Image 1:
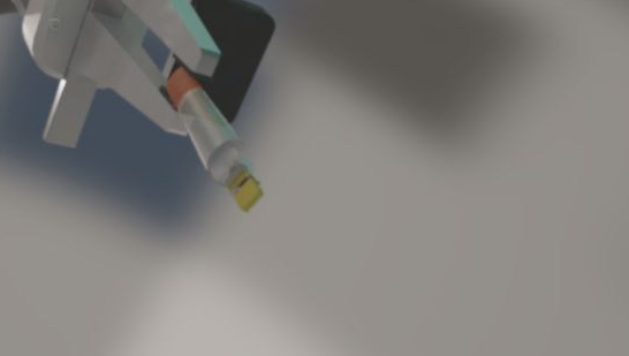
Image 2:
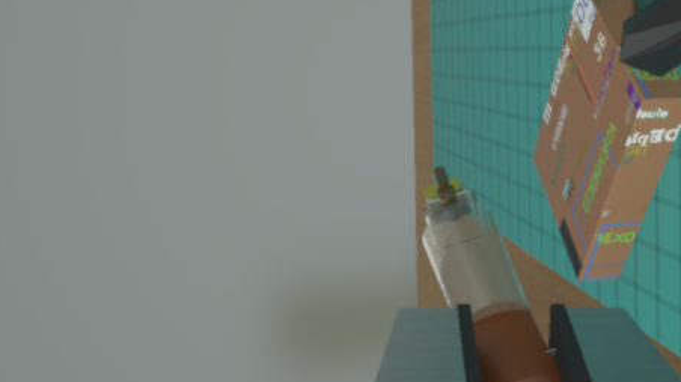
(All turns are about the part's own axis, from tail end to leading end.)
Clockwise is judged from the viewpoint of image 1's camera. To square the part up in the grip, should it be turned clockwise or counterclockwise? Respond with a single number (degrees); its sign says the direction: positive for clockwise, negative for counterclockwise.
-15.8

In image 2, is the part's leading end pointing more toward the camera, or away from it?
away

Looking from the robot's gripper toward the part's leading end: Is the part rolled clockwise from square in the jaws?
no

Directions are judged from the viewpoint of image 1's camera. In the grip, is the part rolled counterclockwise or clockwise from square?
clockwise
